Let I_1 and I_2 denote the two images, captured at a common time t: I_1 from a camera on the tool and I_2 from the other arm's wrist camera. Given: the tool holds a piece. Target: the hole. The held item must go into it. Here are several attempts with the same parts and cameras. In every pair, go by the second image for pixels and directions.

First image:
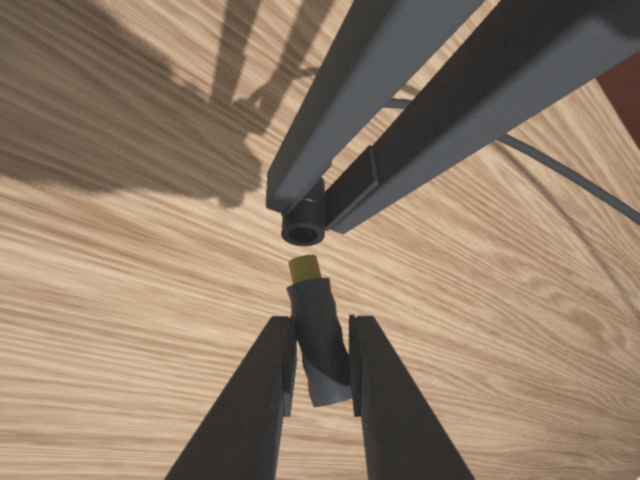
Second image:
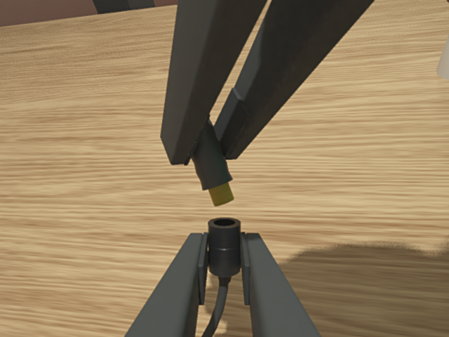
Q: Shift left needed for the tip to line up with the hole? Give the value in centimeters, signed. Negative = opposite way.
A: 0.01
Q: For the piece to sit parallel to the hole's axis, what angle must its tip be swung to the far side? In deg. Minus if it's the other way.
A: 6.8
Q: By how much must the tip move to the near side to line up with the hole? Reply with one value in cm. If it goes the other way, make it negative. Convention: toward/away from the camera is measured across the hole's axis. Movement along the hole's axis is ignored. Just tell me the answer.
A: 0.00
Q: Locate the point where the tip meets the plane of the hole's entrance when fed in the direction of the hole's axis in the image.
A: x=224, y=222

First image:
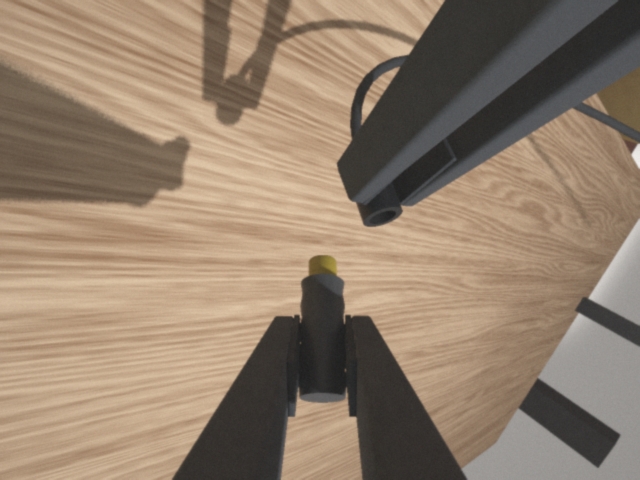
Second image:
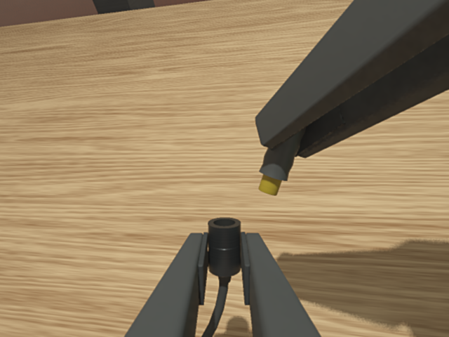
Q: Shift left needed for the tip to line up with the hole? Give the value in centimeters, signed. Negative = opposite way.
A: 2.13
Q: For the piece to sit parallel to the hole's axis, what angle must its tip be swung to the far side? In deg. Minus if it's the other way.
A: 1.9
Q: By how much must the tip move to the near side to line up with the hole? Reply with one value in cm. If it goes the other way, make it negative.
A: 1.63
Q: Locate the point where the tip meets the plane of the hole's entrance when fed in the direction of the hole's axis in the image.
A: x=267, y=212

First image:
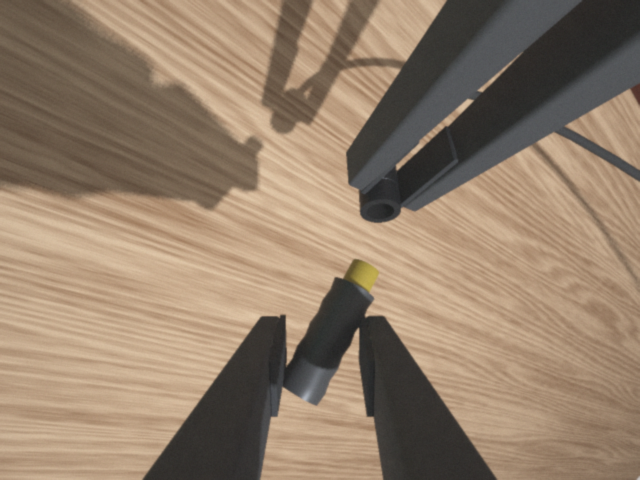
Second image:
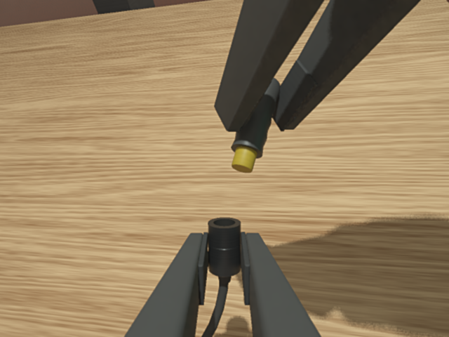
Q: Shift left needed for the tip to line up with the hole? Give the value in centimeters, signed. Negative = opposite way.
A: 0.82
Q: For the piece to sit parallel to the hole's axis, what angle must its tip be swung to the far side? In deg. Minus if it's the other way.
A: 28.6
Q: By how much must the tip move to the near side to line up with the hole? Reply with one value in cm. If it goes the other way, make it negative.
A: 0.04
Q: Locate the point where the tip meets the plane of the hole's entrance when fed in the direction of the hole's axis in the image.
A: x=241, y=222

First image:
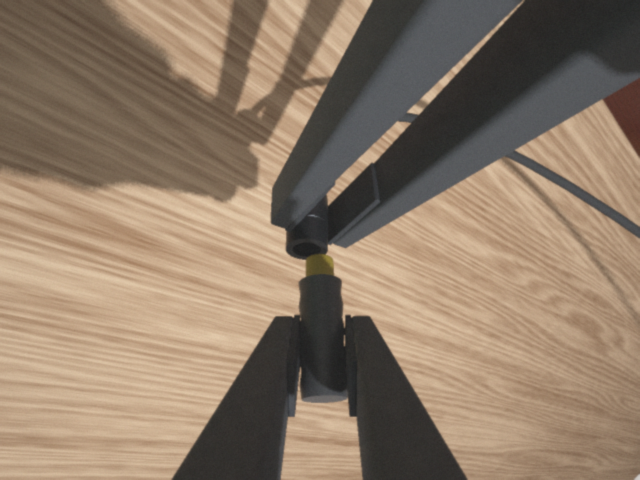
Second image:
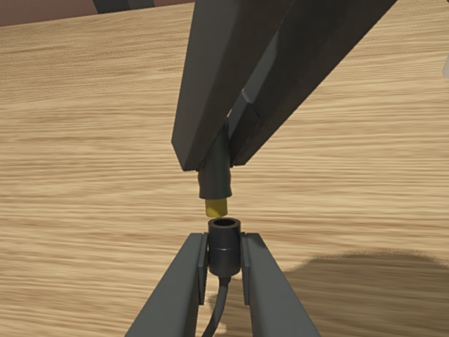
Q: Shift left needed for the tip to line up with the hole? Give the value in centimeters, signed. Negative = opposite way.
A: -0.35
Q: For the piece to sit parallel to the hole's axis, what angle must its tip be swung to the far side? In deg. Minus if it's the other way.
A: 1.3
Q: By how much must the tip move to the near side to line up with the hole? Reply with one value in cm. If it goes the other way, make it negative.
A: -0.34
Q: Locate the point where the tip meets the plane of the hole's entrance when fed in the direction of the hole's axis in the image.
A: x=217, y=224

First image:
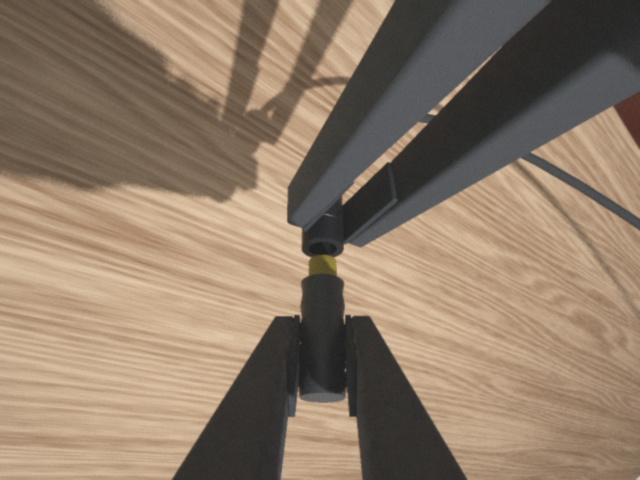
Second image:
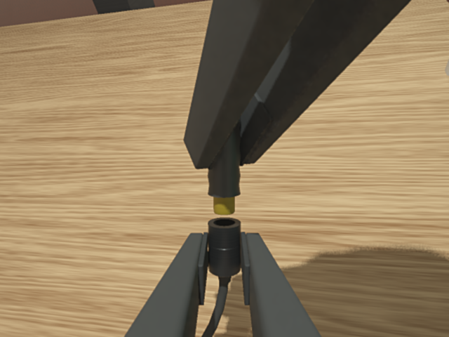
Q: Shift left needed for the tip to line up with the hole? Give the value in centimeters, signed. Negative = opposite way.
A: 0.00
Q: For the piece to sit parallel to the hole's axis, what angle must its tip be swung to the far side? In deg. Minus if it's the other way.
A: 0.0
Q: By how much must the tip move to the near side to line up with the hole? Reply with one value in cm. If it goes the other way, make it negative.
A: 0.00
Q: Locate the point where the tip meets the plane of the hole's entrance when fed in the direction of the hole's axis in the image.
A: x=224, y=222

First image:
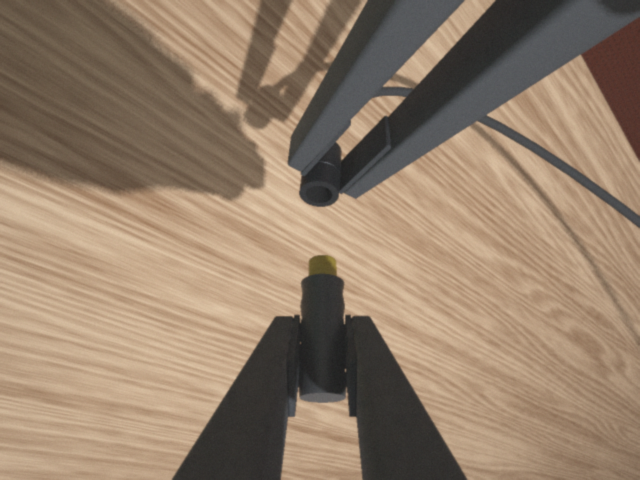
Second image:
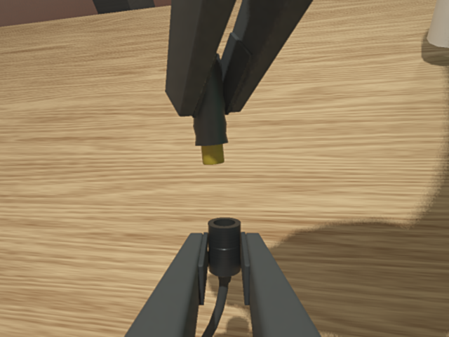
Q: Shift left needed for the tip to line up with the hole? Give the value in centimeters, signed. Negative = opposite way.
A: -0.48
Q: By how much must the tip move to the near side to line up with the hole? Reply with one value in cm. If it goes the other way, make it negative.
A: 0.11
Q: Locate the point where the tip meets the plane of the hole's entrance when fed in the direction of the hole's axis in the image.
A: x=214, y=221
